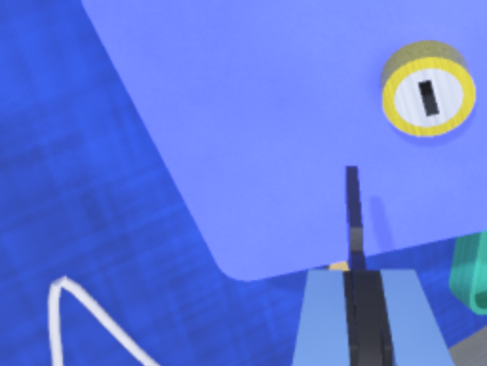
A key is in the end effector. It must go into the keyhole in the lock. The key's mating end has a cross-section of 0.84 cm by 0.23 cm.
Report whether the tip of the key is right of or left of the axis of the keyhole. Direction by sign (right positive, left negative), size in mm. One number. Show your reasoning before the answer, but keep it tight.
Tip at (351, 170), keyhole at (428, 98)
Gap along the axis ≈ 18.9 mm
Pushed straight in, it lands at (348, 116)
Its miss has a component of 81.7 px left
Scale that way ≈ 4.72 px/mm
Offset = 81.7 / 4.72 = 17.3 mm
Answer: -17.3
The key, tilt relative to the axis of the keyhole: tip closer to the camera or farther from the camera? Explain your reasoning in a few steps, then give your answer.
If it were straight, the key would be seen about 38° from end-on
It's seen about 40° from end-on
Its rear end leans 40 - 38 = 2° farther from the camera, so its tip points closer to the camera
Answer: Closer
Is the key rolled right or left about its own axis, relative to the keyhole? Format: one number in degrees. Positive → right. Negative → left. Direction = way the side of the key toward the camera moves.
17
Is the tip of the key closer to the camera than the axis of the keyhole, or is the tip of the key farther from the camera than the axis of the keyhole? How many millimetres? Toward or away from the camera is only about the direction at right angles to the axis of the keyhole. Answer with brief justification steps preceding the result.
Tip at (351, 170), keyhole at (428, 98)
Gap along the axis ≈ 18.9 mm
Pushed straight in, it lands at (348, 116)
Its miss has a component of 8.0 px farther from the camera
Scale that way ≈ 3.93 px/mm
Offset = 8.0 / 3.93 = 2.0 mm
Answer: 2.0 mm farther
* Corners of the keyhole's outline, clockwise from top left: (417, 82), (430, 79), (439, 113), (426, 116)
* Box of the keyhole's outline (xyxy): [417, 79, 439, 116]
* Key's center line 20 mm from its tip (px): (355, 243)
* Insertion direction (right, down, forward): [0.00, -0.60, 0.80]
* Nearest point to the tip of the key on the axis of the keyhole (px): (439, 151)
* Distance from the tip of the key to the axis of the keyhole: 17.4 mm
